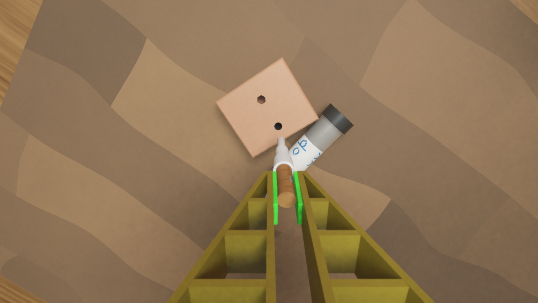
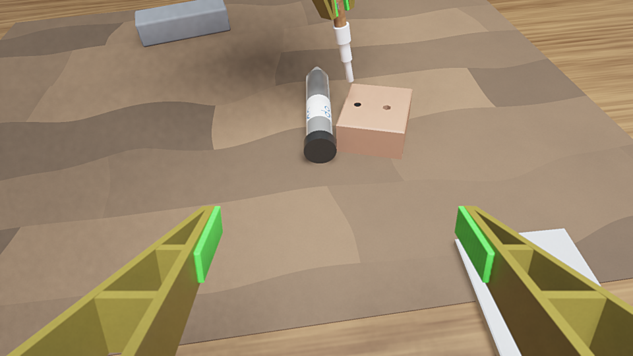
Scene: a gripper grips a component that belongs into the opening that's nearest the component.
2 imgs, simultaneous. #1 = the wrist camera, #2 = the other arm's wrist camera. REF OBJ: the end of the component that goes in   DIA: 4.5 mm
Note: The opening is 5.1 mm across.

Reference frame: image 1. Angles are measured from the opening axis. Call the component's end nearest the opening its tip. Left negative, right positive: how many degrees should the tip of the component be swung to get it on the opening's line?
4°

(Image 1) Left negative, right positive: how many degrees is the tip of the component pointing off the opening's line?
-4°

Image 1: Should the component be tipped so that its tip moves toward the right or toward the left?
Its tip should move toward the right.

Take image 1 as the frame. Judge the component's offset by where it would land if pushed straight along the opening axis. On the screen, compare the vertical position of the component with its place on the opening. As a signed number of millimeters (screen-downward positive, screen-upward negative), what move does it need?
-4 mm

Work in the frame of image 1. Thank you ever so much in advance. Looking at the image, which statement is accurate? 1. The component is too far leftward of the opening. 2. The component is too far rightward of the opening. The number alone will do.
2

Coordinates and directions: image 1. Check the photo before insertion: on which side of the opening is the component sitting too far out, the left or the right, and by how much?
The right, 2 mm

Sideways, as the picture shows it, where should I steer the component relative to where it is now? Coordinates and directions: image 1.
Further left

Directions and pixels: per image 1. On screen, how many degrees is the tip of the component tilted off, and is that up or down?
8°, up

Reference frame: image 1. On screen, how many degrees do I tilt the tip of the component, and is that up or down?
8°, down

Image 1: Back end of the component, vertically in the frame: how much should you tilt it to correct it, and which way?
8°, up
